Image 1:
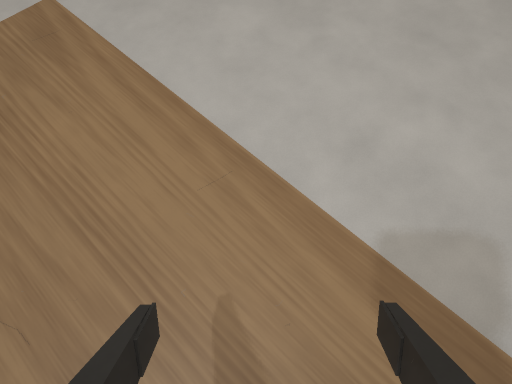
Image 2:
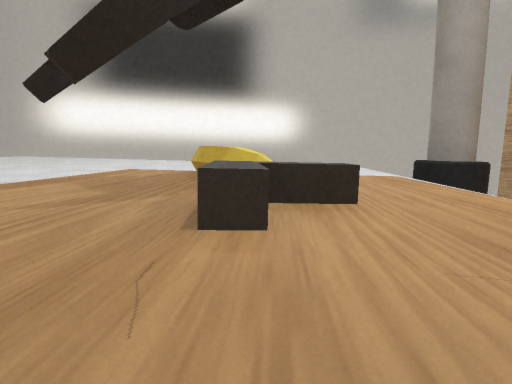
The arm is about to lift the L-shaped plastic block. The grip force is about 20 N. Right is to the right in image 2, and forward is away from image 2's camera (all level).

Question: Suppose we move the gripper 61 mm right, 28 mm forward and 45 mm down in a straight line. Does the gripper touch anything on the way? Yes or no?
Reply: Yes
